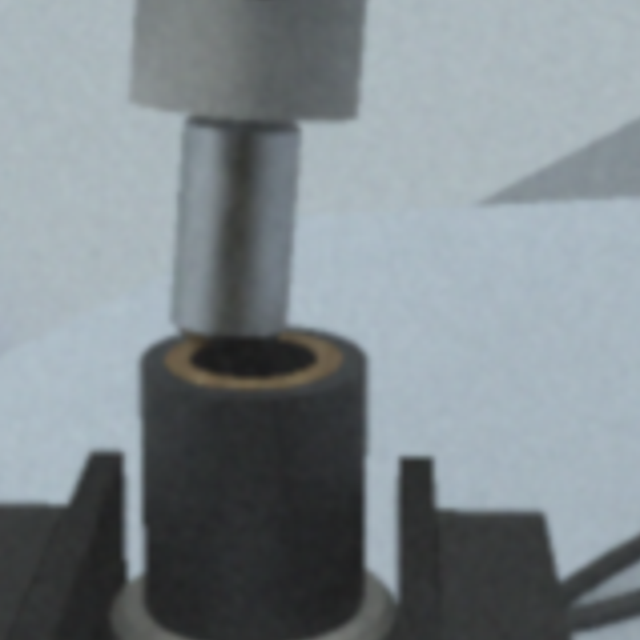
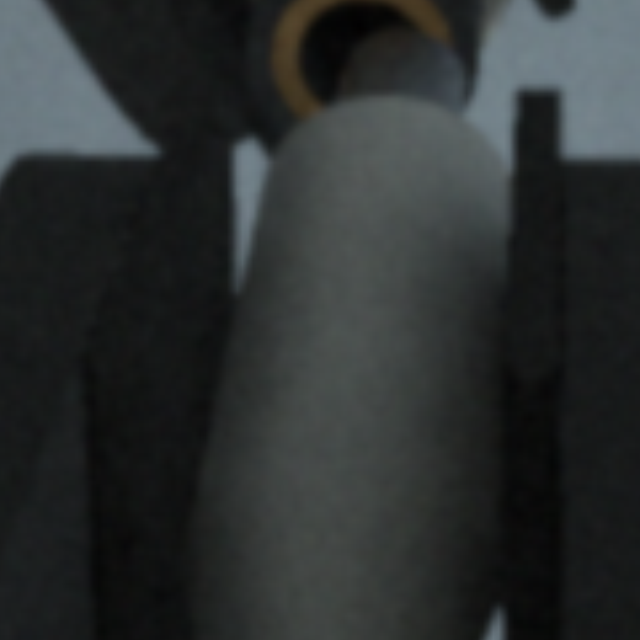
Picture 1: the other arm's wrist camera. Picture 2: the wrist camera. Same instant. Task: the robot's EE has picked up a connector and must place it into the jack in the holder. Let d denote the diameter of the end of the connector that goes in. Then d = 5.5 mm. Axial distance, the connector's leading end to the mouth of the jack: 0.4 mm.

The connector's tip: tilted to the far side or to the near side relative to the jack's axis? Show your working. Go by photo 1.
Tip at (227, 340)
10 mm back along its center line: (242, 129)
If it were straight, that would be at (226, 132)
The difference has a component of 4.8 px to the far side
At about 4.6 px/mm, that's 4.8 / 4.6 = 1.0 mm
Its back end leans asin(1.0 / 10) = 6° that way, so its tip points to the near side
=> Near side
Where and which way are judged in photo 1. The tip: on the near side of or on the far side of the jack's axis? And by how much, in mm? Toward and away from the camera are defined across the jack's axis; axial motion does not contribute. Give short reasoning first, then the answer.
Photo 1: tip at (227, 340), jack at (254, 358)
Photo 2: tip at (405, 74), jack at (363, 58)
Let g be the gap along the axis, d the offset away from photo 1's camera, and s the offset to the right in photo 1
s ≈ -1.2 mm
In photo 1 it looks 0.9 mm out along the axis: 0.94 g + 0.33 d = 0.9
In photo 2 it looks 2.0 mm across the axis (right is positive): 0.72 d - 0.69 s = 2.0
Solving: g = 0.4 mm, d = 1.6 mm
=> 1.6 mm to the far side
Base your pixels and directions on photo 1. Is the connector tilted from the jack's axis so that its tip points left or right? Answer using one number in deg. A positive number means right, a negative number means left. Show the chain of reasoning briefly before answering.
Tip at (227, 340)
10 mm back along its center line: (242, 129)
If it were straight, that would be at (226, 132)
The difference has a component of 16.2 px right
At about 21.92 px/mm, that's 16.2 / 21.92 = 0.7 mm
Its back end leans asin(0.7 / 10) = 4° that way, so its tip points left
=> -4
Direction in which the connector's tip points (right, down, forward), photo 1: [-0.08, 0.99, 0.13]
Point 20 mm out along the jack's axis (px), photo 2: (321, 260)
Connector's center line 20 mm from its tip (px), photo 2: (372, 340)
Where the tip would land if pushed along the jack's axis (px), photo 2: (405, 71)
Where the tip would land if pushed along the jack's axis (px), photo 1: (227, 348)
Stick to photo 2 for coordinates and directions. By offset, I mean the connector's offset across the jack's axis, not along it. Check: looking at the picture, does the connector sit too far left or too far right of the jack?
Too far right
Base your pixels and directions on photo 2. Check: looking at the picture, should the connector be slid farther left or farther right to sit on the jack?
Farther left
